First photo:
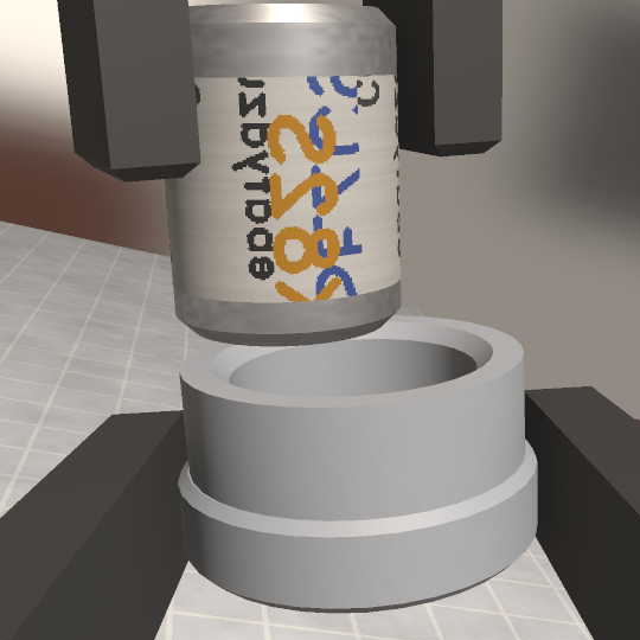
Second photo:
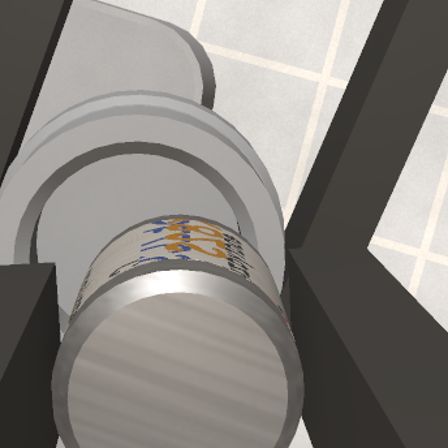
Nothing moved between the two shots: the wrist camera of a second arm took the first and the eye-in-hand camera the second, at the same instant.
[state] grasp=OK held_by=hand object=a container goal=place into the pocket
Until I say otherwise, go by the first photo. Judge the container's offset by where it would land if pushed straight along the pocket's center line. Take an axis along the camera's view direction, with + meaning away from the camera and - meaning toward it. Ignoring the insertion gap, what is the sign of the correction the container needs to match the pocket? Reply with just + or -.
-
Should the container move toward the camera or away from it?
toward
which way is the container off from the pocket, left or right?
left
